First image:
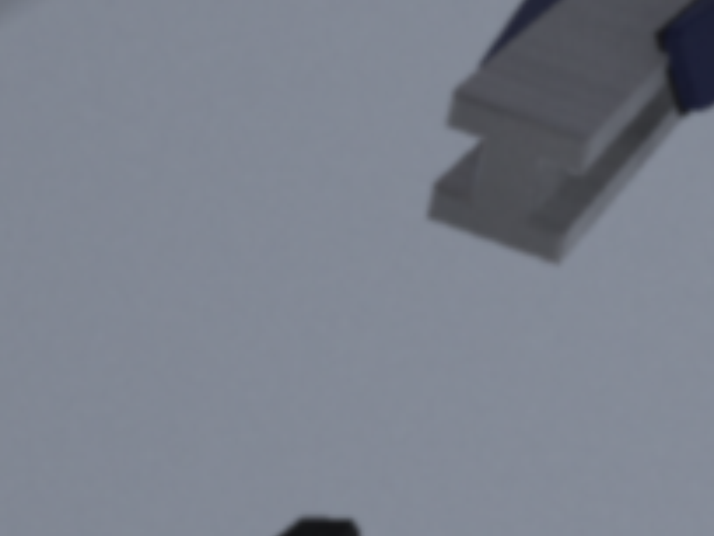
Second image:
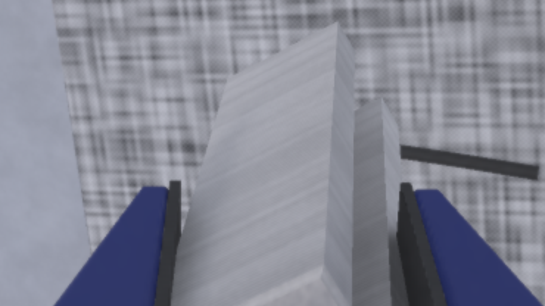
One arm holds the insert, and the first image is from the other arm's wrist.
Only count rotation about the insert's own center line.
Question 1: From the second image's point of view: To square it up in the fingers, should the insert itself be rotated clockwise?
yes

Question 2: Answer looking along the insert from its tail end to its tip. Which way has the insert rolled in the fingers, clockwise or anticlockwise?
anticlockwise

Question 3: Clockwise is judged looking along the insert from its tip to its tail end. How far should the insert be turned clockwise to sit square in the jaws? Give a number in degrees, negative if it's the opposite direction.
-31

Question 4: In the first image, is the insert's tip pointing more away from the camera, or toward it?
toward

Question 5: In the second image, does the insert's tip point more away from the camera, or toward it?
away
